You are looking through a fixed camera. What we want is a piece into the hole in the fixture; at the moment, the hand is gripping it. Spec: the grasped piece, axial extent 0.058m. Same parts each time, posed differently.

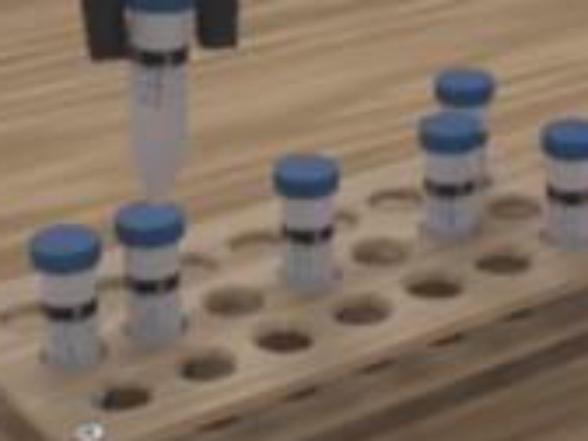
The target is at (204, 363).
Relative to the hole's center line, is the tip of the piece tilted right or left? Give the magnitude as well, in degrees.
left, 4 degrees
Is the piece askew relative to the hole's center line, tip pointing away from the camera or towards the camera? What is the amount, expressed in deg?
0 degrees
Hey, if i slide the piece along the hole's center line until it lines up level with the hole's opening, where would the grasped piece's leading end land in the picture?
(165, 356)
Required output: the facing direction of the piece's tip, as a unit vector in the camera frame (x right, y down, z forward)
[-0.04, 0.92, 0.38]

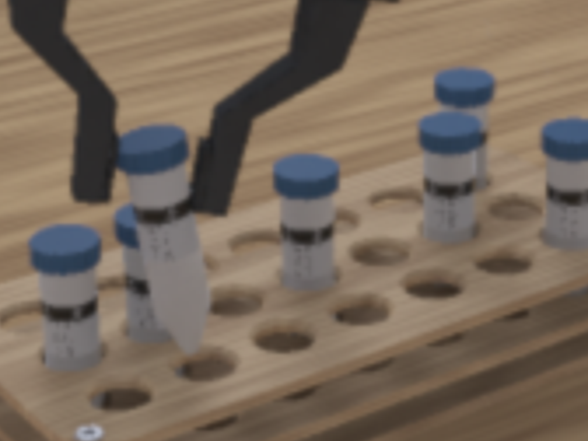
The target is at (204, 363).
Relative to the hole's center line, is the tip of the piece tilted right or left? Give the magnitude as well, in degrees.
right, 8 degrees
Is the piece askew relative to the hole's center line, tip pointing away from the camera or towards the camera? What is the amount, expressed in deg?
towards, 2 degrees
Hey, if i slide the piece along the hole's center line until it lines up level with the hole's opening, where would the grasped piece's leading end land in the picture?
(192, 369)
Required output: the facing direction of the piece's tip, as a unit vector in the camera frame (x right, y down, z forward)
[0.16, 0.92, 0.37]

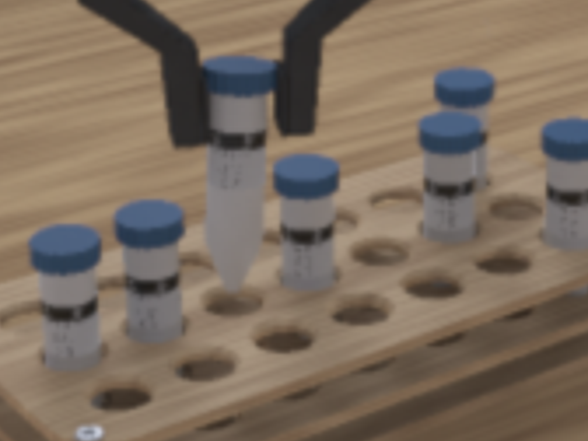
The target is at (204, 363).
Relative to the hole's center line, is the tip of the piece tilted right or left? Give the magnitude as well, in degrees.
left, 4 degrees
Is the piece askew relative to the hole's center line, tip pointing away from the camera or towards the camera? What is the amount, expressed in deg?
towards, 7 degrees
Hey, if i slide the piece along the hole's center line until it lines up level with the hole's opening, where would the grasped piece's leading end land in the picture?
(235, 359)
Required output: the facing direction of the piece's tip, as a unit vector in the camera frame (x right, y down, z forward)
[-0.04, 0.96, 0.29]

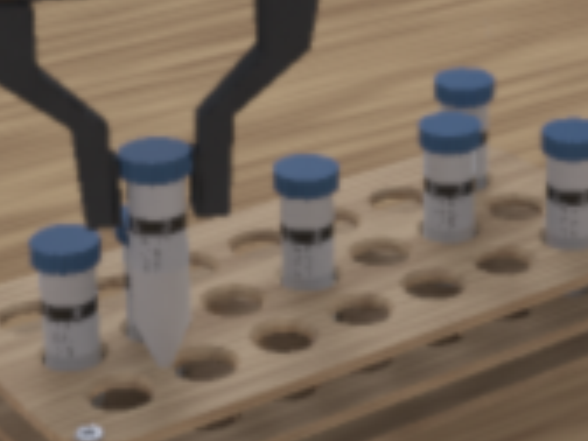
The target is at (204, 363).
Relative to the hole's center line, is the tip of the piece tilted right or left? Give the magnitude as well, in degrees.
0 degrees
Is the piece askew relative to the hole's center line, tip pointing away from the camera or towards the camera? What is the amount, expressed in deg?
towards, 2 degrees
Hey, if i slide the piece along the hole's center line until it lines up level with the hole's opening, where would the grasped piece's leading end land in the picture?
(165, 368)
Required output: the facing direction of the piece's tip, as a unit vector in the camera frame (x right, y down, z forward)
[0.02, 0.93, 0.36]

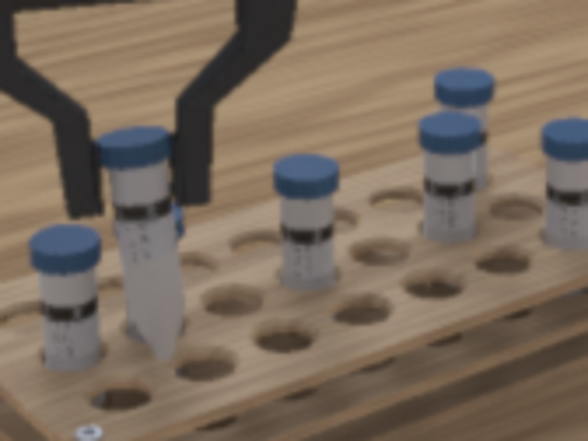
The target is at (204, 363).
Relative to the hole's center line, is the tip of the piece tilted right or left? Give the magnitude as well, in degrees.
right, 5 degrees
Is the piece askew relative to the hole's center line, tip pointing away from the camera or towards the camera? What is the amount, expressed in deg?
towards, 7 degrees
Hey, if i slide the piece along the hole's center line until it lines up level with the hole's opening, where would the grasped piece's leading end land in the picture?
(165, 369)
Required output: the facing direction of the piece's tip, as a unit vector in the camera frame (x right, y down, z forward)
[0.12, 0.95, 0.28]

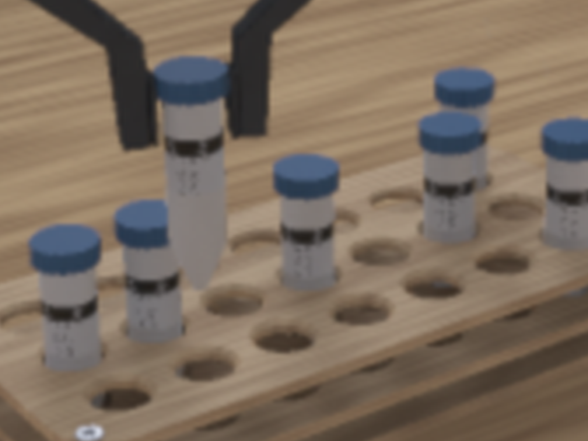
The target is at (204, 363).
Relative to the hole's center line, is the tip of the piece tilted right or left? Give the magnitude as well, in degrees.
0 degrees
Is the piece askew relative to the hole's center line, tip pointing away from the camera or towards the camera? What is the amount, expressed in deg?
0 degrees
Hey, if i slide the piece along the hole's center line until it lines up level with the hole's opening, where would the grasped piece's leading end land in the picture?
(204, 363)
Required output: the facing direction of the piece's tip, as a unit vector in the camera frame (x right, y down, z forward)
[0.03, 0.92, 0.40]

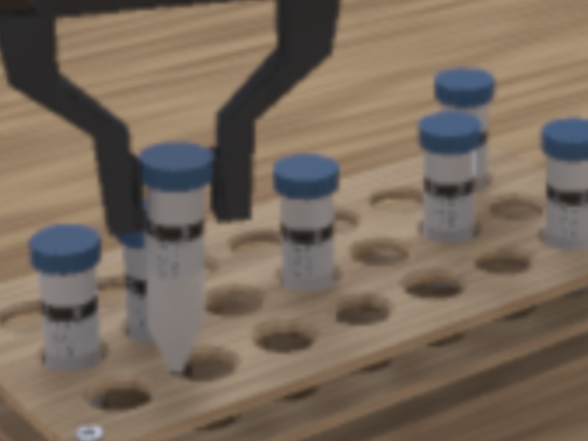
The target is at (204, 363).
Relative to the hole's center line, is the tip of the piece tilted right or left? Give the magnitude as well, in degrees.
left, 3 degrees
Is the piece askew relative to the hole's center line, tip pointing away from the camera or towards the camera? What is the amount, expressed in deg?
0 degrees
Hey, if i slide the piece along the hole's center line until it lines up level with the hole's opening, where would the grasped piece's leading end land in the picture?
(175, 369)
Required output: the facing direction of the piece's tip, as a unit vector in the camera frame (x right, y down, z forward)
[-0.02, 0.92, 0.39]

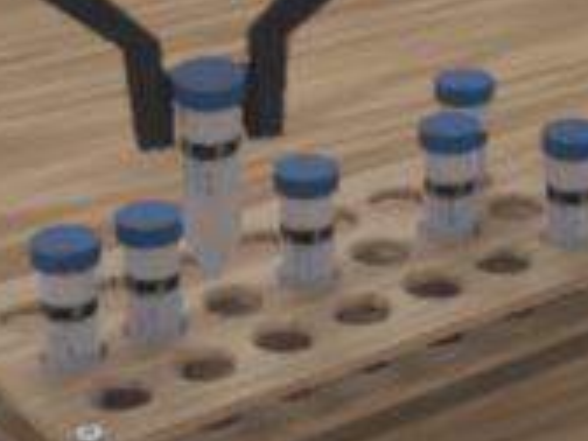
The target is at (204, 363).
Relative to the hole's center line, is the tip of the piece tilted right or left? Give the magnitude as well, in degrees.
left, 1 degree
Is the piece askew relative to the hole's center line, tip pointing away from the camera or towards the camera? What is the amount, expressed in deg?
away, 7 degrees
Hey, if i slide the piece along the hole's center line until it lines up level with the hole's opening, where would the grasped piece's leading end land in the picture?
(216, 352)
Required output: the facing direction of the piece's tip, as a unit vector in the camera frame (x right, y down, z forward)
[0.00, 0.86, 0.50]
